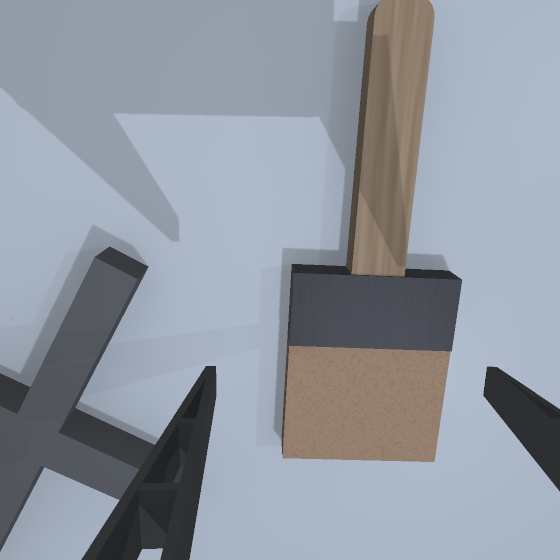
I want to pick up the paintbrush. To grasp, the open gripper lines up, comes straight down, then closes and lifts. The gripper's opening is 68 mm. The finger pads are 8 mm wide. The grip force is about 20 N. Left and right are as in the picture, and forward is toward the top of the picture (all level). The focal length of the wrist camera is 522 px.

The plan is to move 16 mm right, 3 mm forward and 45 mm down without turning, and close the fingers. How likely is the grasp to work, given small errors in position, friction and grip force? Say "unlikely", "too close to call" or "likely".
unlikely

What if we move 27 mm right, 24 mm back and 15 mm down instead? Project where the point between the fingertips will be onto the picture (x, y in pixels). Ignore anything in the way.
[433, 432]

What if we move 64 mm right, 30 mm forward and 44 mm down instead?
[530, 232]

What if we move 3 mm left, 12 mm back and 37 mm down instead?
[322, 364]

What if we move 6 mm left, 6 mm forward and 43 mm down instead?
[312, 305]

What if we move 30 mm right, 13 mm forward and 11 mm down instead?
[458, 315]

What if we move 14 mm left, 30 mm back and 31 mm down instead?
[288, 423]

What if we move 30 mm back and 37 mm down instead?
[330, 414]
